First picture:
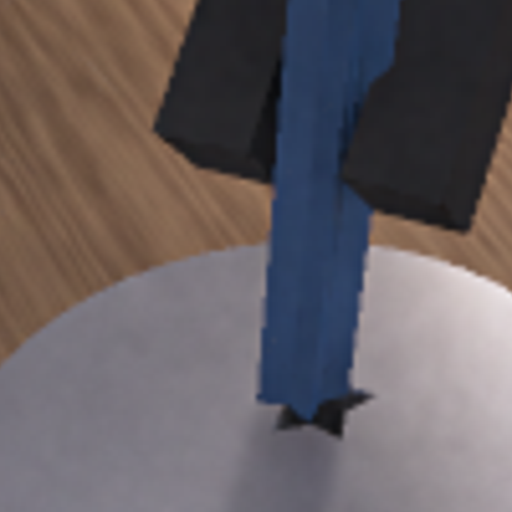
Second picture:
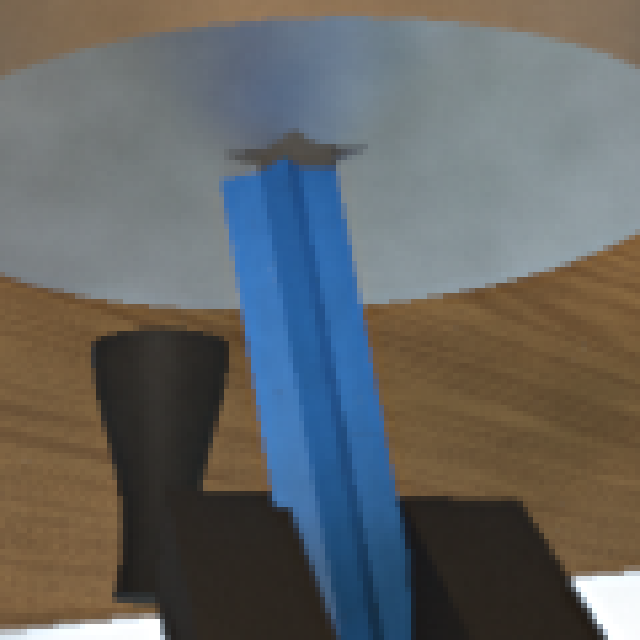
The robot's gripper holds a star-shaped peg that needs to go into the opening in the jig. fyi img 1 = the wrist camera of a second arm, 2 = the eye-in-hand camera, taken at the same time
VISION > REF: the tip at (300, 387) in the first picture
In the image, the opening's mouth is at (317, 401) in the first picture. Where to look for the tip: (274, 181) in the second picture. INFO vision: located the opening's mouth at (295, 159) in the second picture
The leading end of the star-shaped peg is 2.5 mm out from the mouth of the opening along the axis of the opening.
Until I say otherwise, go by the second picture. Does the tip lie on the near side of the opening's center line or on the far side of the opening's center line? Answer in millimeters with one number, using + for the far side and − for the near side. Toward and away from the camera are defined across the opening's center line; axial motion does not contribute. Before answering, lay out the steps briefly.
The second picture: tip at (274, 181), opening at (295, 159)
The first picture: tip at (300, 387), opening at (317, 401)
Let g be the gap along the axis, d the offset away from the second picture's camera, and s the offset to the right in the second picture
s ≈ -2.3 mm
In the second picture it looks 2.3 mm out along the axis: 0.93 g + 0.37 d = 2.3
In the first picture it looks 2.2 mm out along the axis: 0.71 g - 0.67 d - 0.22 s = 2.2
Solving: g = 2.4 mm, d = 0.1 mm
Final answer: 0.1
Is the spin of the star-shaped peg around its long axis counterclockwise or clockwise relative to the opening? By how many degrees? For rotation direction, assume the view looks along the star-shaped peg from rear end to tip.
Clockwise, 12°
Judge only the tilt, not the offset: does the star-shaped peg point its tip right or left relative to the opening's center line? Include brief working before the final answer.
Tip at (274, 181)
50 mm back along its center line: (351, 621)
If it were straight, that would be at (280, 625)
The difference has a component of 71.0 px right
At about 9.72 px/mm, that's 71.0 / 9.72 = 7.3 mm
Its rear end leans asin(7.3 / 50) = 8° that way, so its tip points left
Final answer: Left
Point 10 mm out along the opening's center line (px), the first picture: (312, 350)
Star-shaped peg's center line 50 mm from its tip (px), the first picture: (329, 105)
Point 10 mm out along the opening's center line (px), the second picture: (296, 243)
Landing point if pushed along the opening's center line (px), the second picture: (274, 160)
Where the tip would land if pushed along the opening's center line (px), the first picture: (301, 399)
